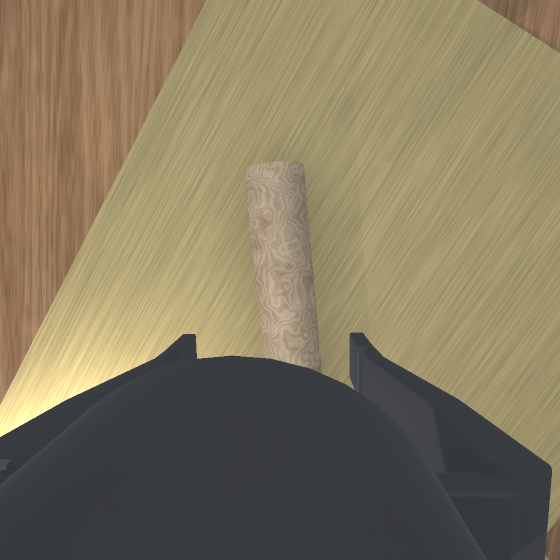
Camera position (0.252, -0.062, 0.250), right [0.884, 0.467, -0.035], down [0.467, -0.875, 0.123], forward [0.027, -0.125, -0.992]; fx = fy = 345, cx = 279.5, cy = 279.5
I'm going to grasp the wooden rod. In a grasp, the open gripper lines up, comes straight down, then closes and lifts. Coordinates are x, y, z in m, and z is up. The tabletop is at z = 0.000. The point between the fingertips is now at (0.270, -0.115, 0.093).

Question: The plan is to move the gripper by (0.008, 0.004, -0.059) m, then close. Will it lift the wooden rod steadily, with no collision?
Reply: No.

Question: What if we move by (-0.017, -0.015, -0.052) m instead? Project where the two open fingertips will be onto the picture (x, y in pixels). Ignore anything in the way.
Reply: (185, 335) and (300, 334)

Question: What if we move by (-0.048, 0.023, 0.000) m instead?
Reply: (127, 266) and (282, 264)
